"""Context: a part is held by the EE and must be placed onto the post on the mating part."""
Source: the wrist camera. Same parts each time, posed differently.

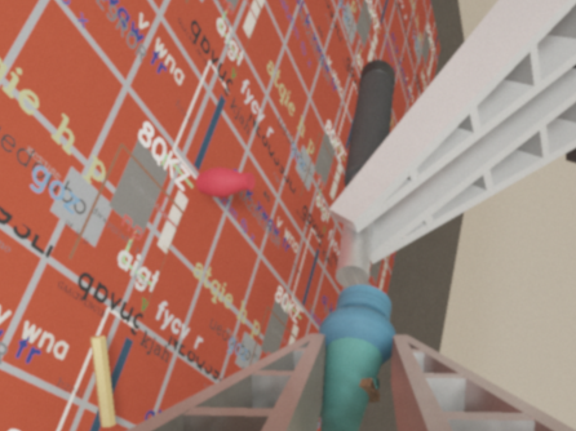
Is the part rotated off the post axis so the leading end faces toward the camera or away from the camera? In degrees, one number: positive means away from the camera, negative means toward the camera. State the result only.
+2
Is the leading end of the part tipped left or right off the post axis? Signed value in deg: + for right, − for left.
+4
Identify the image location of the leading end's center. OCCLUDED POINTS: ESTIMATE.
[364, 303]
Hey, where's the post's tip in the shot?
[352, 277]
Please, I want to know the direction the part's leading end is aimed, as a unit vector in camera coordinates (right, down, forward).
[0.16, -0.77, 0.62]

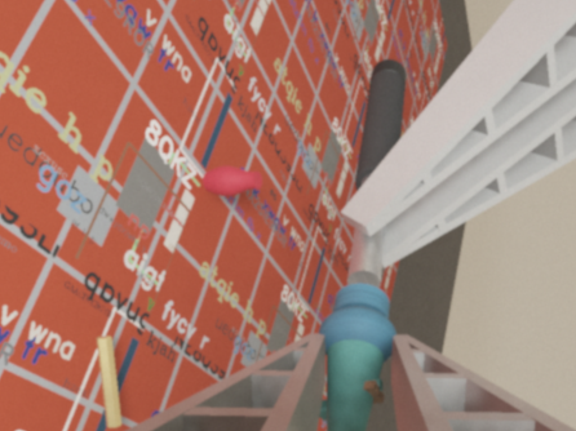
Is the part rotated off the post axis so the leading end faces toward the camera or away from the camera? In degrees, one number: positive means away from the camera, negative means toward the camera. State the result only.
0
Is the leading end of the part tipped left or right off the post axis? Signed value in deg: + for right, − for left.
0
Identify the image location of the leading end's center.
[362, 301]
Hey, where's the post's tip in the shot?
[363, 282]
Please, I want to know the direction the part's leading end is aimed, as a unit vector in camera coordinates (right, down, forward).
[0.11, -0.81, 0.58]

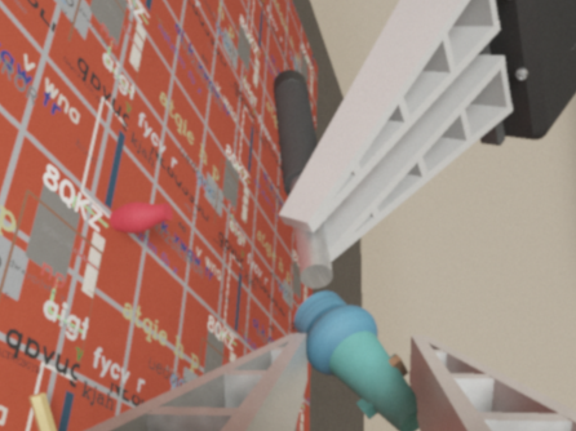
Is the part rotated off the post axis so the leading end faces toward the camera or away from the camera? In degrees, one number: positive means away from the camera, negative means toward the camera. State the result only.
+5
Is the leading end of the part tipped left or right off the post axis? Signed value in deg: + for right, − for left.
-24
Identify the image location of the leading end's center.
[317, 313]
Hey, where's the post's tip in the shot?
[316, 276]
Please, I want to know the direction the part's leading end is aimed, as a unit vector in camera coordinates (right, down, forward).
[-0.52, -0.60, 0.61]

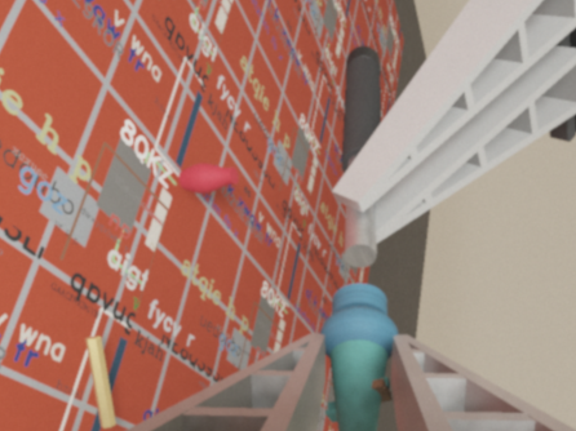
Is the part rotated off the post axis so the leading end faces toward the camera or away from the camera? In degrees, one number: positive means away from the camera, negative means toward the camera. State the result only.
0
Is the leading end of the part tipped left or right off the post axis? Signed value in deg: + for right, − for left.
0
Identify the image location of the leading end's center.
[359, 301]
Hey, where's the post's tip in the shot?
[360, 256]
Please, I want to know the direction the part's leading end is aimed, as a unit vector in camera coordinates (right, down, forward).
[0.02, -0.81, 0.59]
